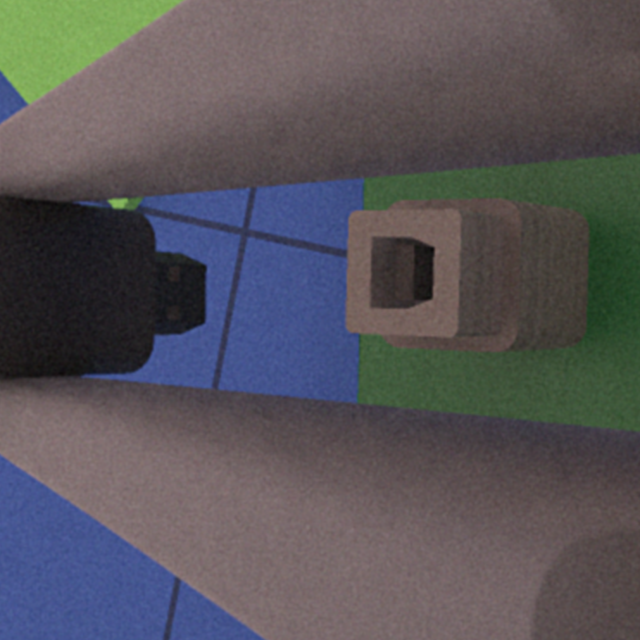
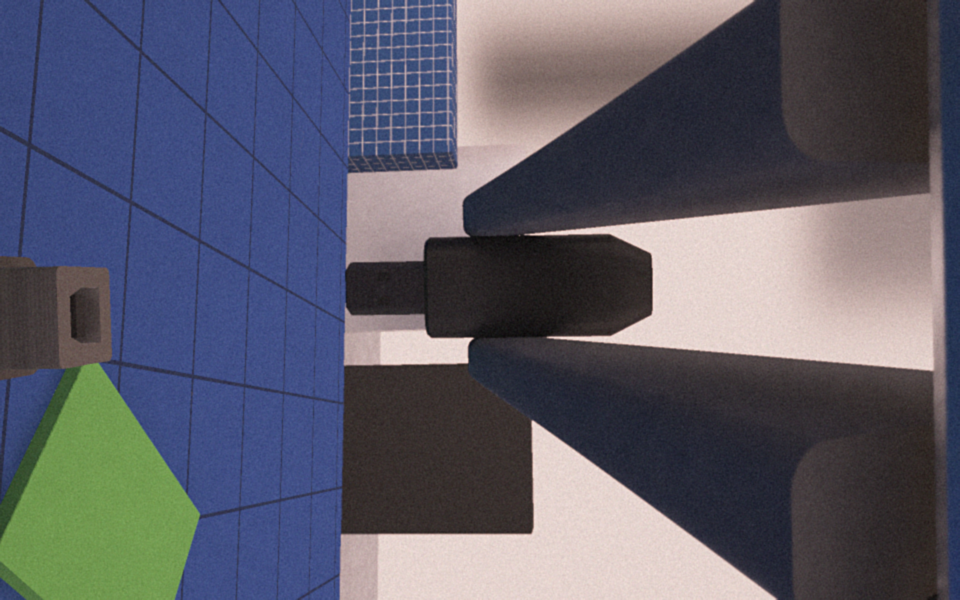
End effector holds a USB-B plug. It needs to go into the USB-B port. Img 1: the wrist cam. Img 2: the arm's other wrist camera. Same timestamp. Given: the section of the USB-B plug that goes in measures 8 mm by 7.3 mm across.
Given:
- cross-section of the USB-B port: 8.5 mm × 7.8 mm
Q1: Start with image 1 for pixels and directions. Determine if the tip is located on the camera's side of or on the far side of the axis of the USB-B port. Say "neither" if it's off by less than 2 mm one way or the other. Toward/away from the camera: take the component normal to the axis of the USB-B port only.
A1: Far side
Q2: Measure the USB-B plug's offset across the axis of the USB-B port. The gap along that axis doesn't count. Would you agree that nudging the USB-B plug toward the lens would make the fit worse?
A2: No
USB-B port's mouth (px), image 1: (401, 272)
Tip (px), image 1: (176, 294)
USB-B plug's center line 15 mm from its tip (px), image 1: (81, 290)
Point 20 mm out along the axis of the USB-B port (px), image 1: (319, 268)
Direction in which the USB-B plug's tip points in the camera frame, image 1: [0.66, 0.01, 0.75]
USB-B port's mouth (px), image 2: (85, 315)
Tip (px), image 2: (350, 288)
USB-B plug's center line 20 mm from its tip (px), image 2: (482, 286)
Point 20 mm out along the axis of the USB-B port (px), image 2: (215, 312)
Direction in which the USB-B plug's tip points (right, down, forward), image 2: [-1.00, 0.02, 0.07]
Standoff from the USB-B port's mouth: 39 mm
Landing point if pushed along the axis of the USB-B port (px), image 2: (104, 295)
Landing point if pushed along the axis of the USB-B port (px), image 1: (358, 296)
